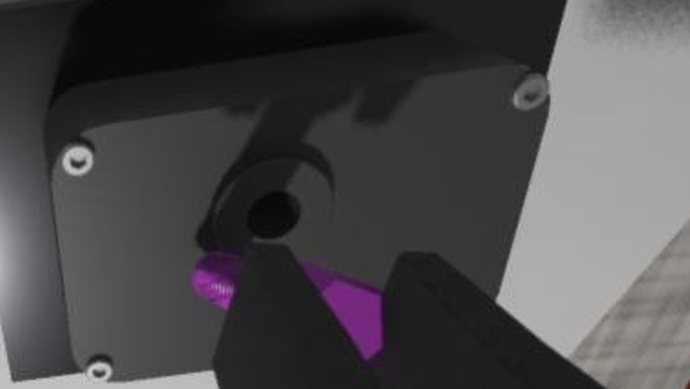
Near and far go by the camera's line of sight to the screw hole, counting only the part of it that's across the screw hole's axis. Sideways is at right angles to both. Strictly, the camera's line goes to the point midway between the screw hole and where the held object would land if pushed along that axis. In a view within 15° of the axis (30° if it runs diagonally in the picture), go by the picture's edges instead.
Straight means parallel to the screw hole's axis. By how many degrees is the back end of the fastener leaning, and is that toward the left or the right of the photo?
18°, toward the right.

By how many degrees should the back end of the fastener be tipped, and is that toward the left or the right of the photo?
18°, toward the left.

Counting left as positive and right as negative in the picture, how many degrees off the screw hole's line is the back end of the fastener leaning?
-18°

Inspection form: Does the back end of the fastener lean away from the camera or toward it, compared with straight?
The back end leans 11° toward the camera.

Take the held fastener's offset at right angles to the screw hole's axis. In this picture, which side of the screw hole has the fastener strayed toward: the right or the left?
It has strayed toward the left.

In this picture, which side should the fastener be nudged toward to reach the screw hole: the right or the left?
It should be nudged toward the right.

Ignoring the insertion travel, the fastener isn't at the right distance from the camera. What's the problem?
It's too far from the camera.

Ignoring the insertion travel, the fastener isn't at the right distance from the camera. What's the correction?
Bring it closer to the camera.

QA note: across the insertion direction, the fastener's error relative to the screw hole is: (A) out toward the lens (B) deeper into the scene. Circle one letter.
B
